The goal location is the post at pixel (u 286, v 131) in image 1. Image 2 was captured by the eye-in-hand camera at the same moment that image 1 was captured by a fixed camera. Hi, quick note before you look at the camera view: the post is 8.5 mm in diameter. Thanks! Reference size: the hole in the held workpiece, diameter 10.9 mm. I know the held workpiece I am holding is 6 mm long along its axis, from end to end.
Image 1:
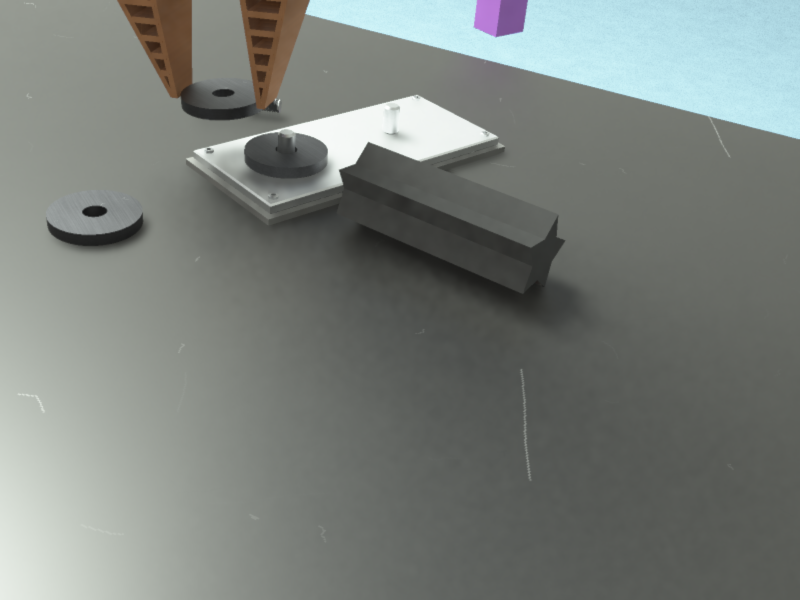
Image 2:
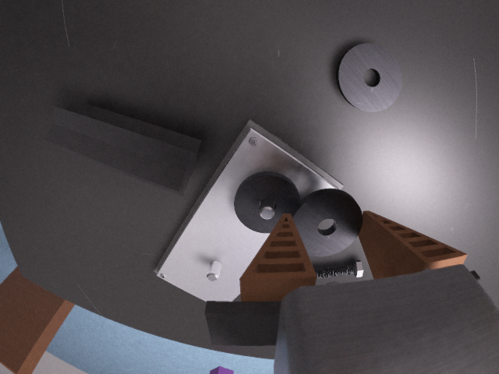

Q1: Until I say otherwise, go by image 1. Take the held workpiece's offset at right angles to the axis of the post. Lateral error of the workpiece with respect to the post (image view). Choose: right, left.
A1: Left
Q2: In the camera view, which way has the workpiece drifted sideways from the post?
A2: To the left
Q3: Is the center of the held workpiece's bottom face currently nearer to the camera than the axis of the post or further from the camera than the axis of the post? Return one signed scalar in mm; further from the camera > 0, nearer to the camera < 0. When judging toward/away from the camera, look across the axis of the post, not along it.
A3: +11.8
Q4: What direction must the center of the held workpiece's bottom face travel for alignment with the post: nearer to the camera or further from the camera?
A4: nearer
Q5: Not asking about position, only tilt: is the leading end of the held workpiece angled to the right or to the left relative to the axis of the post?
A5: right
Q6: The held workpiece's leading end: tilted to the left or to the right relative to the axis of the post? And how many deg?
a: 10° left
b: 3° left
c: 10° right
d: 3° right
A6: d
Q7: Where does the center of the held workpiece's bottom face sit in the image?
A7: (224, 104)
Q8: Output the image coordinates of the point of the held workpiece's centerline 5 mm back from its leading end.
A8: (223, 94)
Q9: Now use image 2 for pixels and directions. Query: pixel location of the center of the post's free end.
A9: (267, 213)
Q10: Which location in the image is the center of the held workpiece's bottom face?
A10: (324, 221)
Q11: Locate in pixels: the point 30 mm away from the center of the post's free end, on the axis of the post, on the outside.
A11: (266, 246)
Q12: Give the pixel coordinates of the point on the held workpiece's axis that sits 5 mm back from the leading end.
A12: (327, 226)
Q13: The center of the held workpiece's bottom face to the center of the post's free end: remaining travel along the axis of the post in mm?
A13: 8.3 mm
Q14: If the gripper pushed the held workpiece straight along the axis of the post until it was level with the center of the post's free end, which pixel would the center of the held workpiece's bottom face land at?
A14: (322, 213)
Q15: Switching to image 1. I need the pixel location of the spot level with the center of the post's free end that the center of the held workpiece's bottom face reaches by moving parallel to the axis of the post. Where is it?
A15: (224, 120)
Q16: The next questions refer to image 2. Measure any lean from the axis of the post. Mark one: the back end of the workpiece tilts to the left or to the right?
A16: right
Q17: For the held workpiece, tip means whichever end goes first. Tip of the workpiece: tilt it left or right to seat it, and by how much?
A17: Right by 3°
